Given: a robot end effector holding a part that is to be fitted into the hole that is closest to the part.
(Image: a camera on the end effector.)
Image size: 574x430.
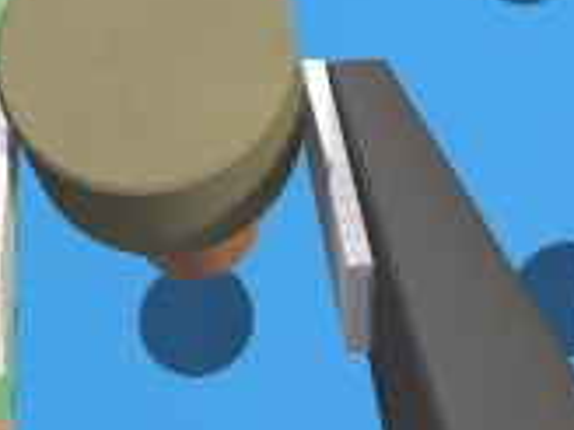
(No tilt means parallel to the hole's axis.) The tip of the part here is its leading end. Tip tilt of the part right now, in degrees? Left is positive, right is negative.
-5°
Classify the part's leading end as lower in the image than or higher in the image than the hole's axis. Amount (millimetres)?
0 mm
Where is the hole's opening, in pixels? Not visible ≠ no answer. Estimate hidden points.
[195, 317]
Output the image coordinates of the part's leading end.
[197, 218]
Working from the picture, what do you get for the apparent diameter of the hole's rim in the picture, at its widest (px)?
118 px
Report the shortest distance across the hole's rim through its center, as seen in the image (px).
115 px
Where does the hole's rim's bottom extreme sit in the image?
[194, 376]
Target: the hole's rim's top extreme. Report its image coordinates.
[197, 259]
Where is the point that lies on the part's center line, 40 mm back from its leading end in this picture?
[151, 70]
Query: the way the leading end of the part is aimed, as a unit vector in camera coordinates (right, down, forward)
[0.06, 0.53, 0.85]
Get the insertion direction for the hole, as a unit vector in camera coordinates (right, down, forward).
[-0.02, 0.52, 0.85]
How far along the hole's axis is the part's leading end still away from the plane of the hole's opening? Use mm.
Hard to tell when looking along the axis: roughly 25 to 48 mm. A look from the side would settle it.
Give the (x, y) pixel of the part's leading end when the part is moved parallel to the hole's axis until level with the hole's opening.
[202, 316]
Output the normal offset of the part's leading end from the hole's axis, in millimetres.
1 mm
